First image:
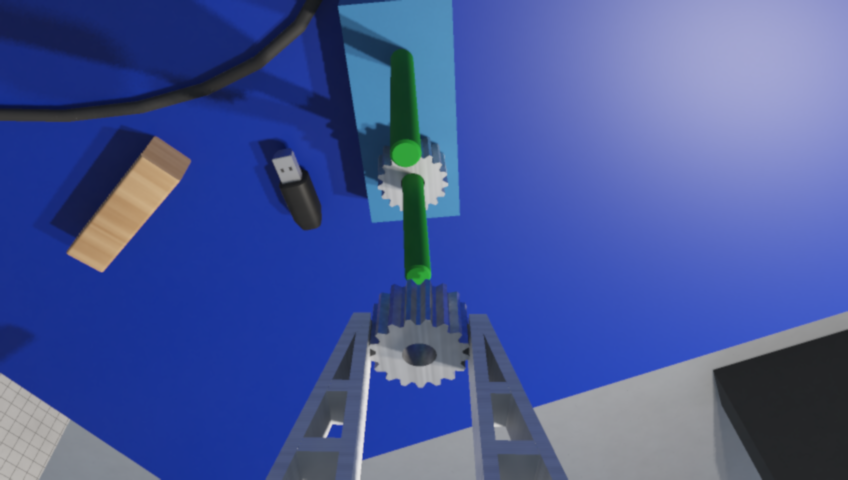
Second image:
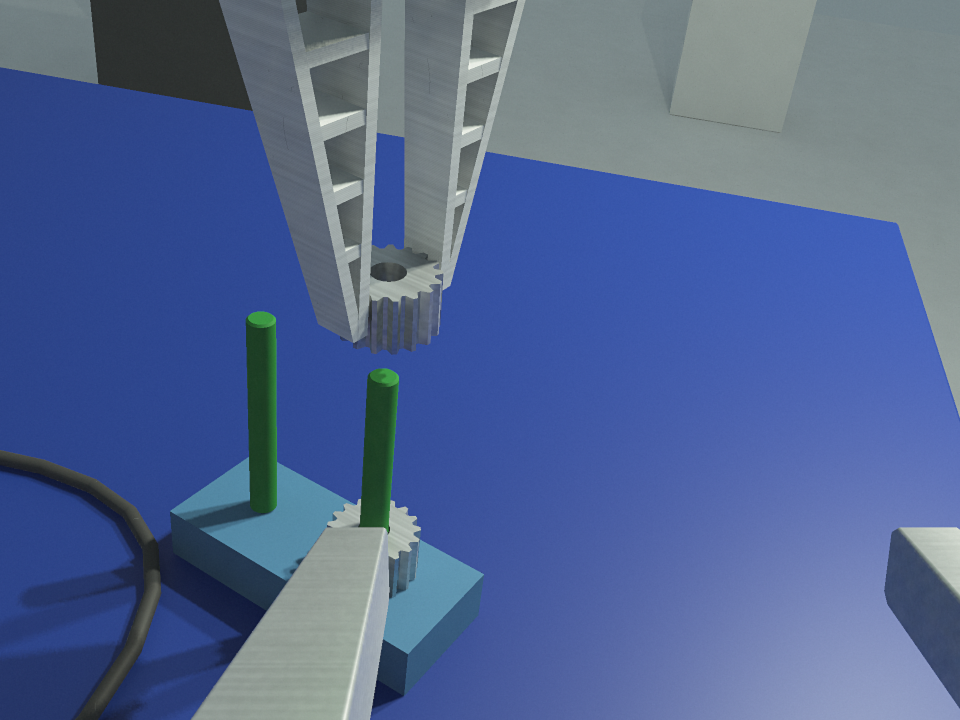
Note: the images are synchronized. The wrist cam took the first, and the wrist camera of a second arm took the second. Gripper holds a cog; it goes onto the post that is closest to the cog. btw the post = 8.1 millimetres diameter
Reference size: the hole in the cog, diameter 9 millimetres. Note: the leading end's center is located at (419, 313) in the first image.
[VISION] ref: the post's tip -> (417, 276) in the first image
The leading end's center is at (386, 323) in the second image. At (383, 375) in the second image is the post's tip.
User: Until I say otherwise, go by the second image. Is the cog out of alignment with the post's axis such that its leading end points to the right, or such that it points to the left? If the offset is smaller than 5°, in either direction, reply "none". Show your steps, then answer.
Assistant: Leading end at (386, 323)
10 mm back along its center line: (387, 289)
If it were straight, that would be at (389, 288)
The difference has a component of 1.3 px to the left
At about 4.18 px/mm, that's 1.3 / 4.18 = 0.3 mm
Its tail end leans asin(0.3 / 10) = 2° that way, so its leading end points to the right
=> none
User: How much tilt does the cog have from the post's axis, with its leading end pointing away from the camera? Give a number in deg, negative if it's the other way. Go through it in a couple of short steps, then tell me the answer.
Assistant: If it were straight, the cog would be seen about 58° from end-on
It's seen about 56° from end-on
Its tail end leans 58 - 56 = 2° nearer to the camera, so its leading end points further from the camera
=> 2
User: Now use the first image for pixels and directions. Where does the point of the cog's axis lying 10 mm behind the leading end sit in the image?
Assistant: (419, 341)
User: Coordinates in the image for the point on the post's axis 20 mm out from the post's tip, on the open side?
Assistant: (420, 325)
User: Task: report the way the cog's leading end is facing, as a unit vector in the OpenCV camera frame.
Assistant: [0.01, -0.62, 0.79]
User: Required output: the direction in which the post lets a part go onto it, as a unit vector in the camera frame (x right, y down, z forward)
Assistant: [-0.04, -0.61, 0.79]
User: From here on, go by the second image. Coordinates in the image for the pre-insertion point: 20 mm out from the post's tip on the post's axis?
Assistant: (387, 308)
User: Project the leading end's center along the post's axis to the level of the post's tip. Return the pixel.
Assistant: (383, 375)
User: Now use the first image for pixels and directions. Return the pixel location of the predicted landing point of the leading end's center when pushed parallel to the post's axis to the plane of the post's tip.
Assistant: (417, 276)
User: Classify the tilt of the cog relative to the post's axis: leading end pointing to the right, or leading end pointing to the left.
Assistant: right
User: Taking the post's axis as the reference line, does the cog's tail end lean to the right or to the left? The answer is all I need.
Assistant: left
